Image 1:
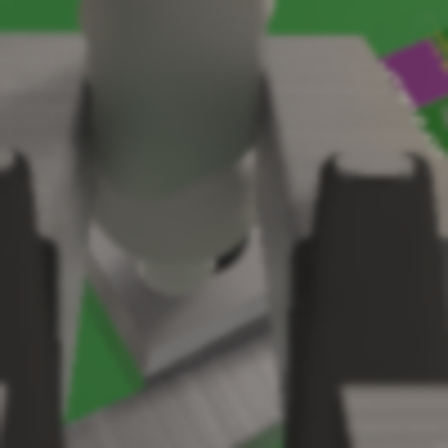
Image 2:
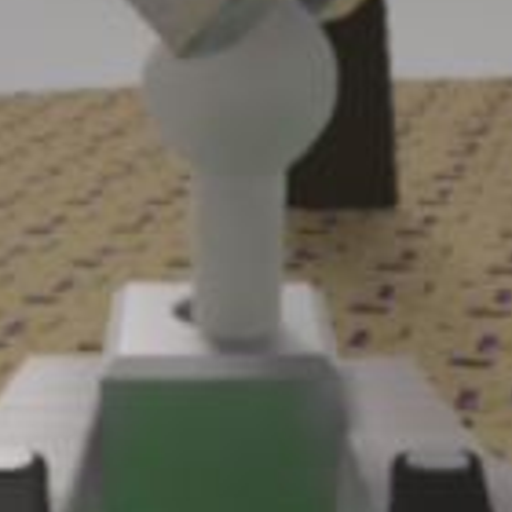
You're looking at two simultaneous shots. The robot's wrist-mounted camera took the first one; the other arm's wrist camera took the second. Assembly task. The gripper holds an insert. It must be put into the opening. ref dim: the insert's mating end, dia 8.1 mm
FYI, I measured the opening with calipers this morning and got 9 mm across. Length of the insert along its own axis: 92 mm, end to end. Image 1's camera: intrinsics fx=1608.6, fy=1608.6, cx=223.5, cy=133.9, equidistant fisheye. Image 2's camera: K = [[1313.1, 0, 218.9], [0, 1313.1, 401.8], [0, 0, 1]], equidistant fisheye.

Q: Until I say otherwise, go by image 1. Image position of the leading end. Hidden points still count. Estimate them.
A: (175, 258)
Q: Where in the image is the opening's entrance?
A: (202, 231)
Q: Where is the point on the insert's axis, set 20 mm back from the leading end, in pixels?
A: (175, 181)
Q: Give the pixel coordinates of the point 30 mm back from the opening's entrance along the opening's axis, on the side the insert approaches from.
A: (208, 104)
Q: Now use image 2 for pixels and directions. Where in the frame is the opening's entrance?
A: (222, 309)
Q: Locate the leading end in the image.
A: (237, 322)
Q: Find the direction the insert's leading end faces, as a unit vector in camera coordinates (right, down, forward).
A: [0.00, 0.91, 0.42]
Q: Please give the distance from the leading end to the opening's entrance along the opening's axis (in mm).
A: 0.2 mm
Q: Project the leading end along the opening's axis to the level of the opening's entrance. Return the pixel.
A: (237, 324)
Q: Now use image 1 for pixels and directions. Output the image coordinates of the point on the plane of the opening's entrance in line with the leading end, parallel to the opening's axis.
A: (175, 259)
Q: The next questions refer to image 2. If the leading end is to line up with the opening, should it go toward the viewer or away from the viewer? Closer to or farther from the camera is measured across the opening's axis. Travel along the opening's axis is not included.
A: away
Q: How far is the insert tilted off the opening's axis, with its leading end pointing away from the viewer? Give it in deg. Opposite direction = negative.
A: 0
